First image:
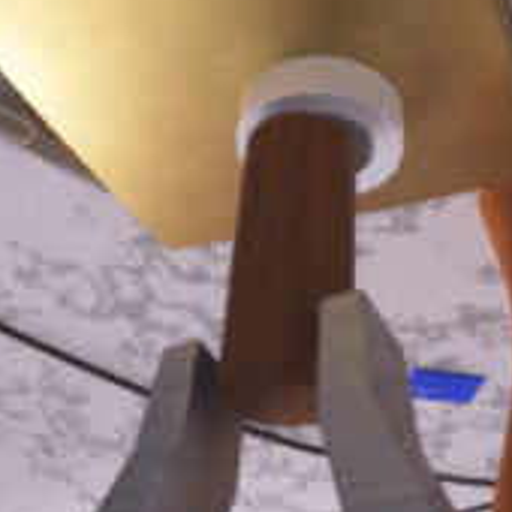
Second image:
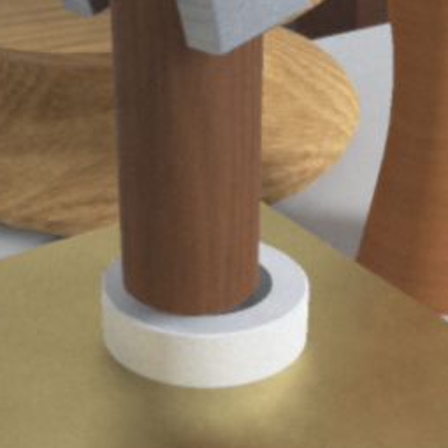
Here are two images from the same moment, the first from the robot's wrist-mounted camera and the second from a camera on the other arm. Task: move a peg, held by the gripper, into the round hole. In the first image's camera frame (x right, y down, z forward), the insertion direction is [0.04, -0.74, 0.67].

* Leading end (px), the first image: (302,143)
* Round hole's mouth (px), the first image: (320,149)
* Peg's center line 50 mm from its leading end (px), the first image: (285,370)
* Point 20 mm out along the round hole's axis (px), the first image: (315,229)
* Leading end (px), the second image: (190,287)
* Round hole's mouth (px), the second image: (205,281)
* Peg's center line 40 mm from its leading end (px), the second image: (187,50)
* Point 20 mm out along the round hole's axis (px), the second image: (206,170)
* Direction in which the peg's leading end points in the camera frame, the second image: [-0.03, 0.80, 0.60]
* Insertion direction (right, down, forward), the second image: [-0.04, 0.80, 0.60]
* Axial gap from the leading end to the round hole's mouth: 1 mm
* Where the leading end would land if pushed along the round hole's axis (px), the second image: (190,293)
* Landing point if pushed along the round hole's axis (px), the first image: (302,138)
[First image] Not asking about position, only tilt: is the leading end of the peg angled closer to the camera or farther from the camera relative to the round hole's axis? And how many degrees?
Farther, 1°
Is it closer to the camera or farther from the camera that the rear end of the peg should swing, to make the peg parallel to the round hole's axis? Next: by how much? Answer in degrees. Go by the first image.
Farther, 1°
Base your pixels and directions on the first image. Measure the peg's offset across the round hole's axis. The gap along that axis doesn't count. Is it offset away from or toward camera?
Toward
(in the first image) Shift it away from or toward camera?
Away
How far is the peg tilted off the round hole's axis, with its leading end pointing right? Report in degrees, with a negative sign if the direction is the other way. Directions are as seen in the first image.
0
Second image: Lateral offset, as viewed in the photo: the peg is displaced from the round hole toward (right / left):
Left
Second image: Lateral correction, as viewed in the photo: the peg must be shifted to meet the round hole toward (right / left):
Right
